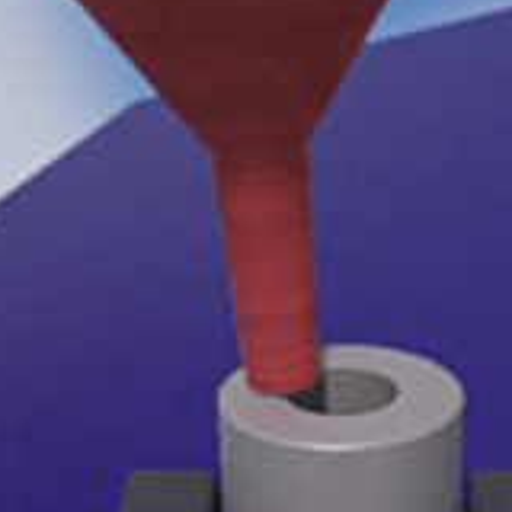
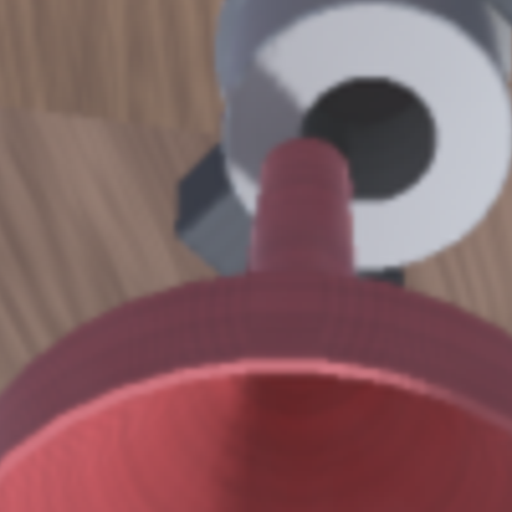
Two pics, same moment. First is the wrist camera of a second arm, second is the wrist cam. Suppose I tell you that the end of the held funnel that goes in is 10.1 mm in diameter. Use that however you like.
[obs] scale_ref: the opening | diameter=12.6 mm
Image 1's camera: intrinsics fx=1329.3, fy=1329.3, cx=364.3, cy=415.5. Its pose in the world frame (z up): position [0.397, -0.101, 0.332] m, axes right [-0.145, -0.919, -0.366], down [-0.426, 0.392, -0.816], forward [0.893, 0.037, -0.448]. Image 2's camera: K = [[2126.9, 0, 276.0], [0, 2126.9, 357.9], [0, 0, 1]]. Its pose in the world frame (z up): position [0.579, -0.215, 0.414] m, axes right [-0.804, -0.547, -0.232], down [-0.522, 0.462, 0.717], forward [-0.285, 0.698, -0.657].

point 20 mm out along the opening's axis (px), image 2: (374, 239)
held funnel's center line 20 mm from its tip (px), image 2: (300, 295)
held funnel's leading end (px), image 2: (304, 176)
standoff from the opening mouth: 1 mm
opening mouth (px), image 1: (341, 391)
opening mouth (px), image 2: (368, 140)
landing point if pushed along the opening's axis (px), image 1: (283, 384)
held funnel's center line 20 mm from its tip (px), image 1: (264, 201)
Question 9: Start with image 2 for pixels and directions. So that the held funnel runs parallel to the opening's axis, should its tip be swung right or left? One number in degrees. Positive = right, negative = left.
-1
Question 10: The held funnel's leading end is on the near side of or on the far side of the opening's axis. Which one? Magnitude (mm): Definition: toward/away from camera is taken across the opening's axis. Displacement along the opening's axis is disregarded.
3 mm to the far side
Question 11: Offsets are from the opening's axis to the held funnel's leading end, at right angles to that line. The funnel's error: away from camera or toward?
Away from the camera.
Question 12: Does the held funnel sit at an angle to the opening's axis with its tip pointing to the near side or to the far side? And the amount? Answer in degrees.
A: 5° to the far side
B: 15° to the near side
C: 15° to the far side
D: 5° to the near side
D
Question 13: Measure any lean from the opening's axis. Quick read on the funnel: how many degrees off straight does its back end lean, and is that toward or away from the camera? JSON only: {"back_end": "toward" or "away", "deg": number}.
{"back_end": "away", "deg": 5}
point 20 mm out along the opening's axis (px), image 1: (339, 211)
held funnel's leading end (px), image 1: (283, 376)
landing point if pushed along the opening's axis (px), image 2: (304, 172)
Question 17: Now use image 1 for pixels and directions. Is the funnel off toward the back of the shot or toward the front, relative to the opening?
Toward the back
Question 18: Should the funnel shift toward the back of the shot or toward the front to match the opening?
Toward the front
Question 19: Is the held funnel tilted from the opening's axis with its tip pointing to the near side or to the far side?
far side
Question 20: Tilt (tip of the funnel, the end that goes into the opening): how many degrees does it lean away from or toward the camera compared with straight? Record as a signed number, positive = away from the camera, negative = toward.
2°
